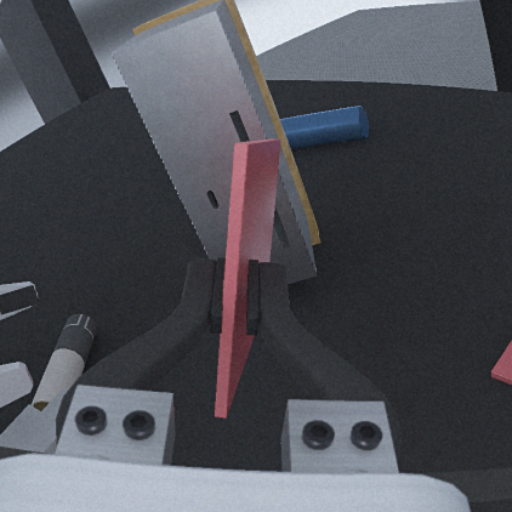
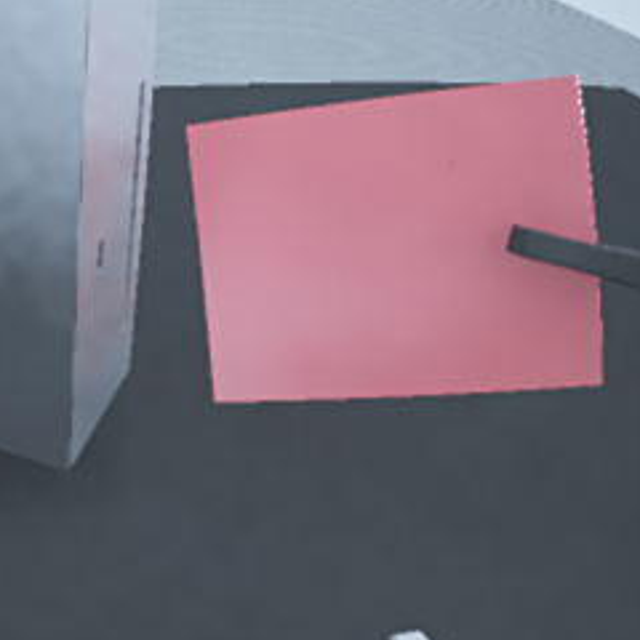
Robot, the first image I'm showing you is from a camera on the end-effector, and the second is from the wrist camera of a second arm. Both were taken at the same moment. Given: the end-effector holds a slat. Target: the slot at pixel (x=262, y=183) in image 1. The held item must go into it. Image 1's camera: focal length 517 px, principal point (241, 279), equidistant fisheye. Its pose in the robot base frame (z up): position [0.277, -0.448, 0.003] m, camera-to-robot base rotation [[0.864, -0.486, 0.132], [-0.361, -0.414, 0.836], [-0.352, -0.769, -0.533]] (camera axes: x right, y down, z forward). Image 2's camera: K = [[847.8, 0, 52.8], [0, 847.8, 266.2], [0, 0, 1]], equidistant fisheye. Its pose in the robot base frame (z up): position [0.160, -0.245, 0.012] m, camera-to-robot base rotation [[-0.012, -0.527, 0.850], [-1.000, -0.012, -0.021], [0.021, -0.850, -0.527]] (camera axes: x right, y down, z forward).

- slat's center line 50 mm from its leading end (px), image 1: (252, 253)
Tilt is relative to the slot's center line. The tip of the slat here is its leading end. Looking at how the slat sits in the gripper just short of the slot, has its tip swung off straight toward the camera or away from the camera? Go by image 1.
Its tip has swung 19° away from the camera.
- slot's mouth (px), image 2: (133, 214)
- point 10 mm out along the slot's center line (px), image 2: (175, 224)
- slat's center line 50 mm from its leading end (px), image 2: (424, 245)
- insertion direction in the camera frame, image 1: [0.03, -0.58, 0.82]
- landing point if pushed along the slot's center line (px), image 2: (130, 247)
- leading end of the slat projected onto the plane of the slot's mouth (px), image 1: (268, 201)
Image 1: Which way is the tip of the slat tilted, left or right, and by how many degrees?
Right, 6 degrees
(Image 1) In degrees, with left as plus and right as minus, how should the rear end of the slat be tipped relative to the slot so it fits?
-6°
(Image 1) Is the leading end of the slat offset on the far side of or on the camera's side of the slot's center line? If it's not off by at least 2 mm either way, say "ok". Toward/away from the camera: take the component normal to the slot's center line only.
far side
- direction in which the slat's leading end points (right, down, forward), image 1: [0.15, -0.28, 0.95]
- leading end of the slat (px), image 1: (269, 222)
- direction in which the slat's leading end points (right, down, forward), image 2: [-0.86, 0.08, 0.50]
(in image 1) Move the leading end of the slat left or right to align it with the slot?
left
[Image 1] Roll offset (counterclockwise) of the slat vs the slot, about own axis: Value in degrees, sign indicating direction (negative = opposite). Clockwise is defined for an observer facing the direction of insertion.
-23
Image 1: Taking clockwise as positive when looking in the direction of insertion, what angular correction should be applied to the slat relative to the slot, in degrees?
-23°
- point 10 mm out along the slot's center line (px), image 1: (262, 194)
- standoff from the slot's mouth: 18 mm
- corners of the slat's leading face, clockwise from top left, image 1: (273, 138), (281, 139), (265, 302), (258, 301)
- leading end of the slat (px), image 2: (203, 264)
